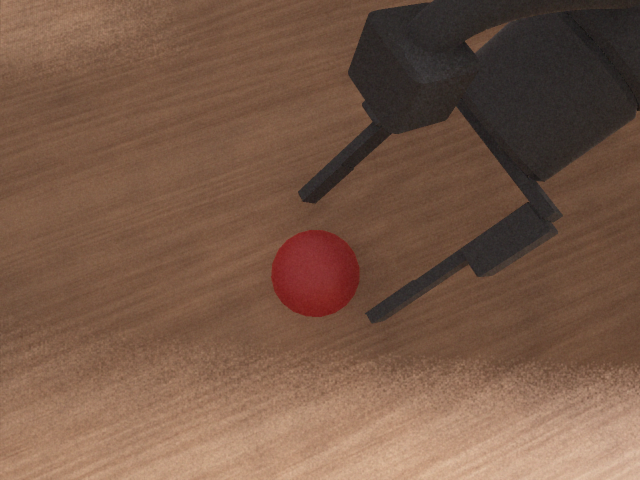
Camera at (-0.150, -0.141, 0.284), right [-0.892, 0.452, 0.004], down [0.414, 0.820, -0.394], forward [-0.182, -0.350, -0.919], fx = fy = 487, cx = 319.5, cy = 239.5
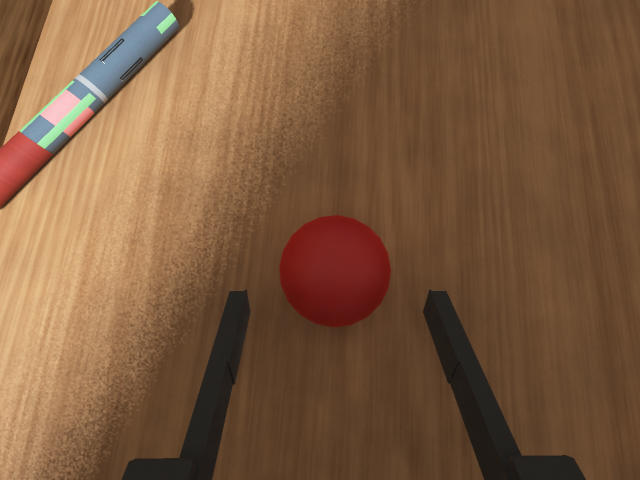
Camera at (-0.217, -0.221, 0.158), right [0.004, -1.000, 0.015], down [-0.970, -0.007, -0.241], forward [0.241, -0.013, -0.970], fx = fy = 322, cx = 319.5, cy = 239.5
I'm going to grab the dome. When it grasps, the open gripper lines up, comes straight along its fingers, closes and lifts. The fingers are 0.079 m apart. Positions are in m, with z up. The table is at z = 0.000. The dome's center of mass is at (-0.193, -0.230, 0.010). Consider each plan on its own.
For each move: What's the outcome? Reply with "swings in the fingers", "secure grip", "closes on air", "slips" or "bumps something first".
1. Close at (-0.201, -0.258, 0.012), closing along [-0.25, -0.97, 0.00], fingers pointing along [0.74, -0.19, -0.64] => bumps something first
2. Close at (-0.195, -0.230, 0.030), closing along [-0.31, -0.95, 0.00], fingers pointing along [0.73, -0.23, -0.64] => slips
